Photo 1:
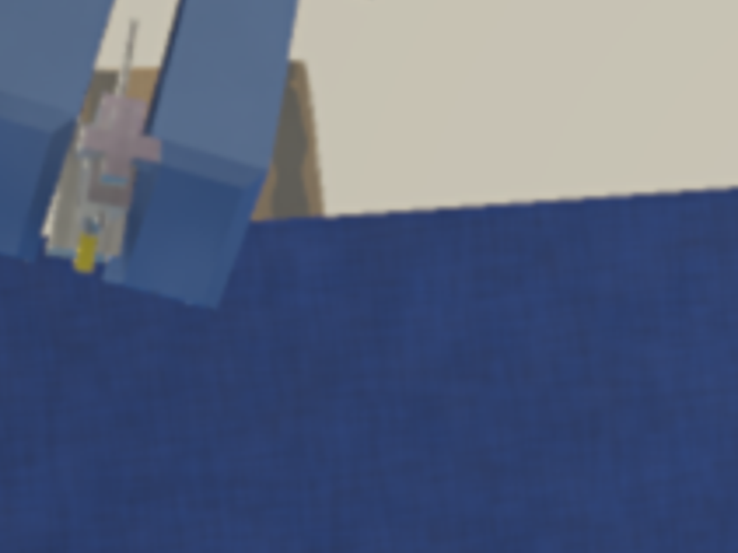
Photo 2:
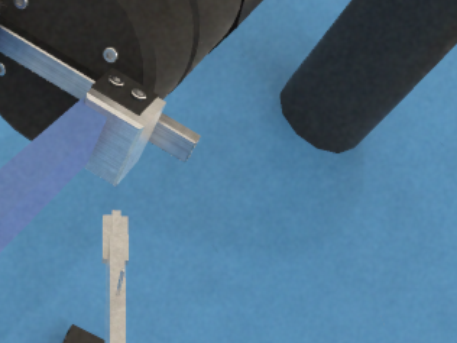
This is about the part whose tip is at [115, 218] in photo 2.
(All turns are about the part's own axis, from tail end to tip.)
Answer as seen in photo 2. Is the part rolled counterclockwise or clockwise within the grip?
Clockwise
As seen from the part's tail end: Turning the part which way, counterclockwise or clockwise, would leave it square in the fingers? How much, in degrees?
Counterclockwise, 6.6 degrees
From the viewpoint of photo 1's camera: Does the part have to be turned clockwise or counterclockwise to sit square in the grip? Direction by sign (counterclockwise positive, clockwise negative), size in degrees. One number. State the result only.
-6.6
